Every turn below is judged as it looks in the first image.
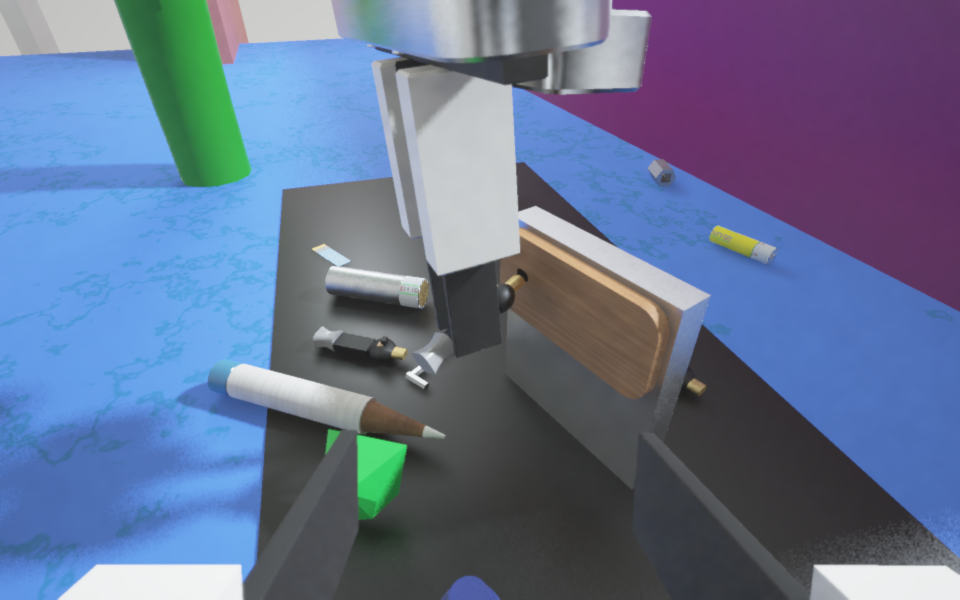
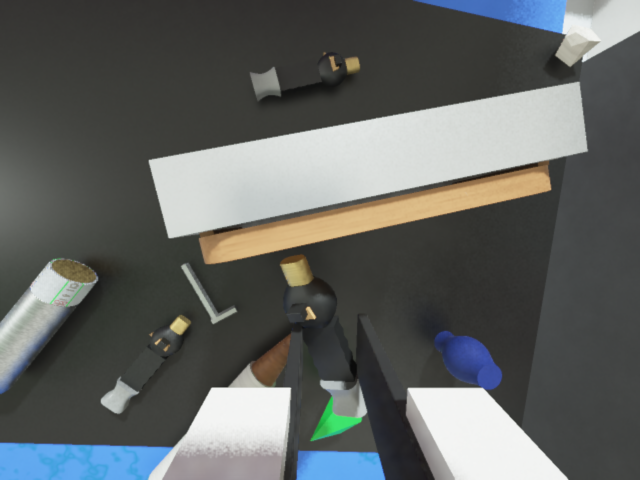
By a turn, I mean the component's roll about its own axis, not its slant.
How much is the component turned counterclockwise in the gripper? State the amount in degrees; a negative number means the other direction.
21
